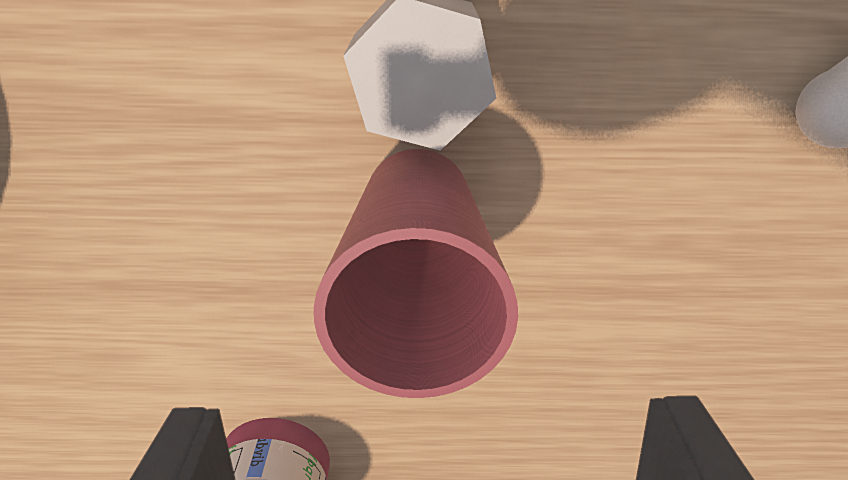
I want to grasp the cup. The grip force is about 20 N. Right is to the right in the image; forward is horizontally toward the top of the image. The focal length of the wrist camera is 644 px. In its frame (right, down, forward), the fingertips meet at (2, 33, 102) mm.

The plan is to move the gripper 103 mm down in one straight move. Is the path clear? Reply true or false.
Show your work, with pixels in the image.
Path of the gripper's tip: (435, 448) to (428, 190)
Height above the table: 181 mm to 78 mm
Nothing is in the way.
Answer: true
